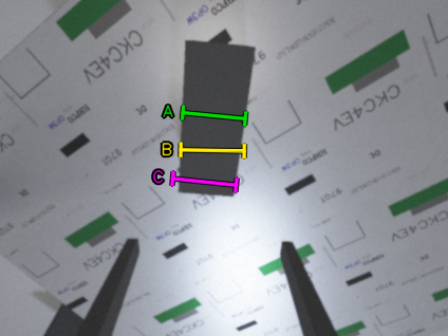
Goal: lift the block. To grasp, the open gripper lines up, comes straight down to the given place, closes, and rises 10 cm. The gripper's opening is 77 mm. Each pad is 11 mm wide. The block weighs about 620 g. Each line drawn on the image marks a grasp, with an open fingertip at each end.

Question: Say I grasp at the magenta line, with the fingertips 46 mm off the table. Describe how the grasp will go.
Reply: It swings in the fingers, since they grip too far from its center of mass.
